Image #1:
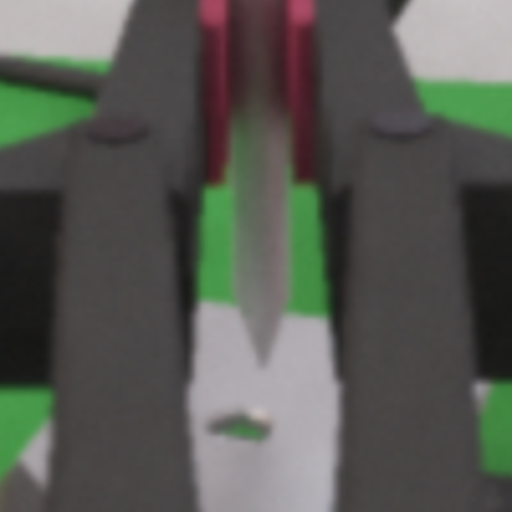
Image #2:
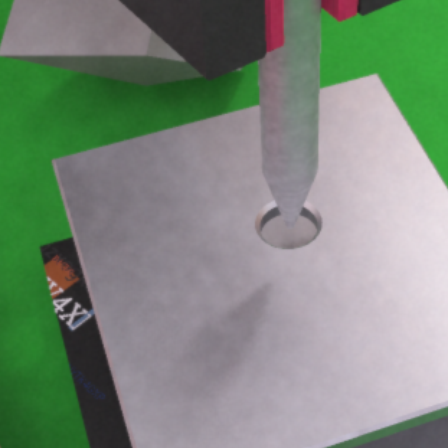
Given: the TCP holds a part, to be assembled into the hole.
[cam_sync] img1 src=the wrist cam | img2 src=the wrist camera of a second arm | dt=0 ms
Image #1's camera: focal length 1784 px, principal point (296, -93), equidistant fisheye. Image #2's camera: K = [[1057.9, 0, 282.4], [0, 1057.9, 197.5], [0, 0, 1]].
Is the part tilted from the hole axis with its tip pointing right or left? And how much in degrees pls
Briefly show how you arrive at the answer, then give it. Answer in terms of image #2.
Tip at (290, 226)
20 mm back along its center line: (289, 83)
If it were straight, that would be at (284, 91)
The difference has a component of 5.4 px right
At about 10.42 px/mm, that's 5.4 / 10.42 = 0.5 mm
Its rear end leans asin(0.5 / 20) = 1° that way, so its tip points left
Answer: Left, 1°
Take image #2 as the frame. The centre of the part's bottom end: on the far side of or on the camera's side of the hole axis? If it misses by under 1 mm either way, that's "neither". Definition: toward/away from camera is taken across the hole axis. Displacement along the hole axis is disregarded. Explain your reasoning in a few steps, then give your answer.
Image #2: tip at (290, 226), hole at (288, 223)
Image #1: tip at (263, 367), hole at (239, 425)
Let g be the gap along the axis, d the offset away from image #2's camera, and s the offset to the right in image #2
s ≈ 0.2 mm
In image #2 it looks -0.3 mm out along the axis: 0.65 g + 0.76 d = -0.3
In image #1 it looks 6.4 mm out along the axis: 0.87 g - 0.42 d + 0.26 s = 6.4
Solving: g = 5.0 mm, d = -4.7 mm
Answer: Camera's side
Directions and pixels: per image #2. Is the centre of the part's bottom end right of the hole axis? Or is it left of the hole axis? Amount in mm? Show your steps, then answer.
Tip at (290, 226), hole at (288, 223)
Gap along the axis ≈ 5.0 mm
Pushed straight in, it lands at (291, 254)
Its miss has a component of 1.6 px right
Scale that way ≈ 8.71 px/mm
Offset = 1.6 / 8.71 = 0.2 mm
Answer: Right, 0.2 mm
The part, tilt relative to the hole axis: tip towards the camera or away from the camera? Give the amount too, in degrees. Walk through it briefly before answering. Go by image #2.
If it were straight, the part would be seen about 40° from end-on
It's seen about 43° from end-on
Its rear end leans 43 - 40 = 3° away from the camera, so its tip points towards the camera
Answer: Towards, 3°
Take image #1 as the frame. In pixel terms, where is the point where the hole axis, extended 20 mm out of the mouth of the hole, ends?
(245, 255)
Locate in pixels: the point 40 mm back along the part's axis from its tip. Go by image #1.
(257, 13)
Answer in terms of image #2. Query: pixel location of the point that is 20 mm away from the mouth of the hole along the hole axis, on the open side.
(282, 96)
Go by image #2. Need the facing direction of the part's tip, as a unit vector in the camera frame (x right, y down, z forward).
[0.01, 0.70, 0.71]
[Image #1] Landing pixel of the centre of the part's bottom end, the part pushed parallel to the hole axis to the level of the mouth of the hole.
(261, 407)
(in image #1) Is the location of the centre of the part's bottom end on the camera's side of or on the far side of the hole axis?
Far side
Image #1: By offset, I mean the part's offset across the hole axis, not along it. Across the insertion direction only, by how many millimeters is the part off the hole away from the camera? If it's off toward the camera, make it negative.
+4.1 mm
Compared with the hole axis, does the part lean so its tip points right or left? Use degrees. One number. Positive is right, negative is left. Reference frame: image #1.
3
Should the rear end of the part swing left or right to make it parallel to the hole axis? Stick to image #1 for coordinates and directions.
Right
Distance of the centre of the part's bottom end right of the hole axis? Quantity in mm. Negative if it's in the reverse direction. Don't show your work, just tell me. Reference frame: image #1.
2.3
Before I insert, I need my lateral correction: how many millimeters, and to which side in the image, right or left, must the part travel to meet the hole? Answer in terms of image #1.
2.3 mm, left
